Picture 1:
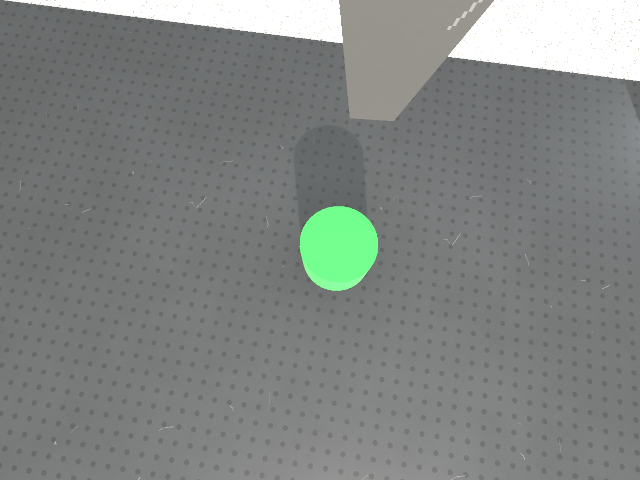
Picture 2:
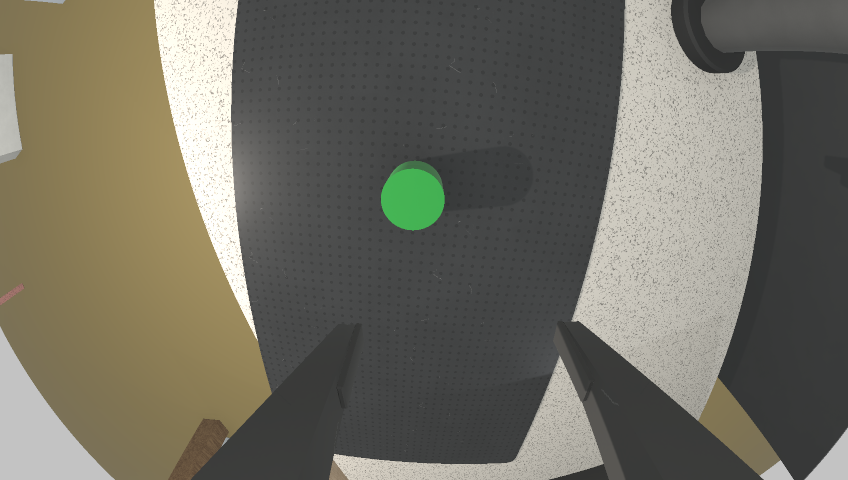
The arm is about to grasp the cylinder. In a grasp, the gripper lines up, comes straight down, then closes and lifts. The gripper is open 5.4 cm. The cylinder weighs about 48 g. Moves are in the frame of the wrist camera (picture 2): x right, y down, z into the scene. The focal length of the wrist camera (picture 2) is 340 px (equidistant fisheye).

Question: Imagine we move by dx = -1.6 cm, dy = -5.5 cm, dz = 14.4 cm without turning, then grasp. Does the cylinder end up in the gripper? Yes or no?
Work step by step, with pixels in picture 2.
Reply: Open fingertips: (377, 198) and (454, 197)
Their height above the table: 2.8 cm
Way in: clear.
The fingers overlap it by 1.0 cm from their tips.
Width at the pads: 4.2 cm
Once gripped, the pads press on it head-on.
Weight: about 48 g
Center of mass: (413, 193), 0.1 cm horizontally from the middle of where it's gripped
The pads can hold that.
Answer: Yes

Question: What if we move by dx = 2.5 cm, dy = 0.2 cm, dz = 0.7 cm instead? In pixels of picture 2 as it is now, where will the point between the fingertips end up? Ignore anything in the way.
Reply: (539, 330)

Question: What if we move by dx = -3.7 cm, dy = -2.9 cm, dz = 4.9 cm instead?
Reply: (358, 231)

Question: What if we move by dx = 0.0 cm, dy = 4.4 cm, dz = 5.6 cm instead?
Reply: (446, 391)

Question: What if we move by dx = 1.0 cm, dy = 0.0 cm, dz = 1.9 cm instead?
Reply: (485, 317)
